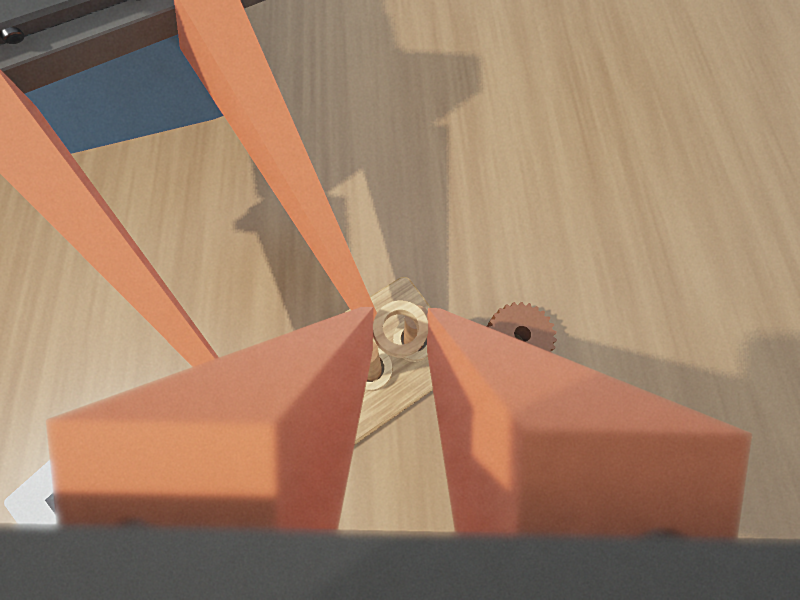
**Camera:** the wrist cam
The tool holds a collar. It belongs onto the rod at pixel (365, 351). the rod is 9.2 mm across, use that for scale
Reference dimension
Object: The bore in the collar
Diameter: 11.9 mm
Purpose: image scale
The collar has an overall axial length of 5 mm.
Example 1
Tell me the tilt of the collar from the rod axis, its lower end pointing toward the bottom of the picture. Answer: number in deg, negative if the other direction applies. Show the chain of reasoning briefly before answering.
Lower end at (399, 331)
10 mm back along its center line: (401, 322)
If it were straight, that would be at (399, 322)
The difference has a component of 0.1 px toward the bottom of the picture
At about 3.01 px/mm, that's 0.1 / 3.01 = 0.0 mm
Its top leans asin(0.0 / 10) = 0° that way
Final answer: 0
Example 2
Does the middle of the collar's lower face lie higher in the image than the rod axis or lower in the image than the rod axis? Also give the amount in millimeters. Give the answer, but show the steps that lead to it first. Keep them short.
Lower end at (399, 331), rod at (365, 351)
Gap along the axis ≈ 9.6 mm
Pushed straight on, it lands at (399, 338)
Its miss has a component of 12.8 px toward the top of the picture
Scale that way ≈ 2.73 px/mm
Offset = 12.8 / 2.73 = 4.7 mm
Final answer: 4.7 mm higher
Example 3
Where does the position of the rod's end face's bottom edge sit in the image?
(365, 363)
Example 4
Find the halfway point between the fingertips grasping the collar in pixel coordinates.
(400, 328)
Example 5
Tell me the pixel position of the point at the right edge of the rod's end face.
(378, 351)
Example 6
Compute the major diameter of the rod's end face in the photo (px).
26
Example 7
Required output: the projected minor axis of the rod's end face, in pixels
25
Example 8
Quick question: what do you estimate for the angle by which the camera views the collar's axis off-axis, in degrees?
16
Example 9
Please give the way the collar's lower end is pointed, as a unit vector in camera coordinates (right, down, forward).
[-0.07, 0.34, 0.94]
